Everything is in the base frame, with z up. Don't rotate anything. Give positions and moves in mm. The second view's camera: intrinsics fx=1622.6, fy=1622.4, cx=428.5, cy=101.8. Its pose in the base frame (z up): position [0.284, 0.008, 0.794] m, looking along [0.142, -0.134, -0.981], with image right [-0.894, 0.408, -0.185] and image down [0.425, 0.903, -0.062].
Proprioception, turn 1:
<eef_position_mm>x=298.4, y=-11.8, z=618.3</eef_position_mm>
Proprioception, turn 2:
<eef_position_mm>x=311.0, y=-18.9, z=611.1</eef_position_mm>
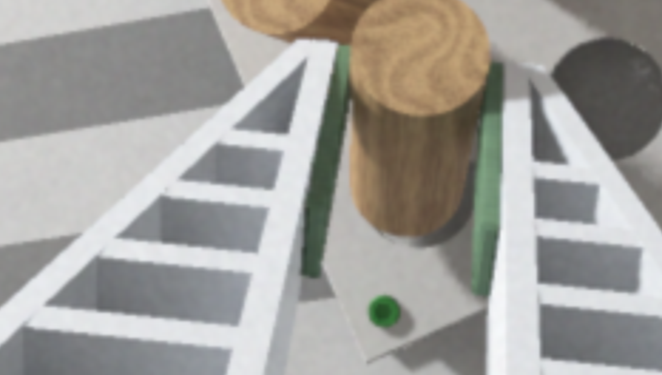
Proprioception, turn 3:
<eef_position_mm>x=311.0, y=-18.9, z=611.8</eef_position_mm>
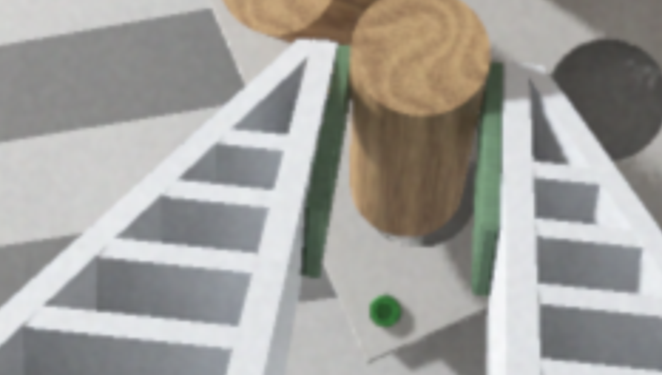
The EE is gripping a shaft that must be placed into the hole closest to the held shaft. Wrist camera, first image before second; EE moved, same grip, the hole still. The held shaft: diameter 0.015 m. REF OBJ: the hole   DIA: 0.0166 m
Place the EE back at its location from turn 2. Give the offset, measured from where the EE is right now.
x=0.0, y=0.0, z=-0.7
